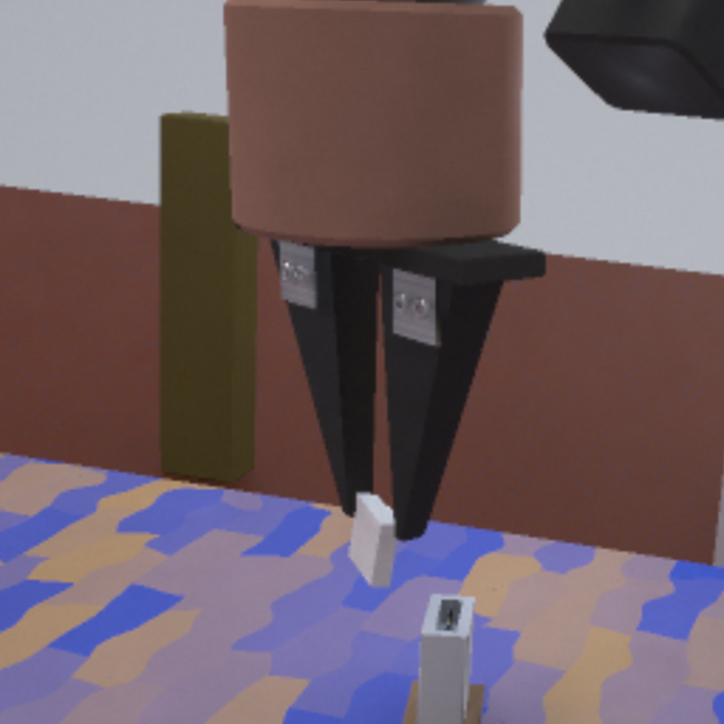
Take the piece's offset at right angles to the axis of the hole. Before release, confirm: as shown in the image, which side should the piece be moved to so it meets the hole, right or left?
Right
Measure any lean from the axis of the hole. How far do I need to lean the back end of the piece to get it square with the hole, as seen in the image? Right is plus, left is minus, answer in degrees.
-6.5°
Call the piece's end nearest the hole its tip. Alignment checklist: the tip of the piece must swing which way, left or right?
right
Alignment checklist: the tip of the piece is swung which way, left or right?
left
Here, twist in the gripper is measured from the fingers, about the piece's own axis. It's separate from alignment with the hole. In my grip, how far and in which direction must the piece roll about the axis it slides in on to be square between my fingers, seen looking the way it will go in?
16.1° counterclockwise
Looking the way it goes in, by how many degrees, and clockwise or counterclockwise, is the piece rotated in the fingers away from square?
It's rotated 16.1° clockwise away from square.
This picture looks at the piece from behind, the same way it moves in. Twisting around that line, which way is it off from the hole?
Counterclockwise.
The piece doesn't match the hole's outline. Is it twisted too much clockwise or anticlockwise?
anticlockwise
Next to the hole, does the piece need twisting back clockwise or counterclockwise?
clockwise
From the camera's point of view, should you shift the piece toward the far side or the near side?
The near side
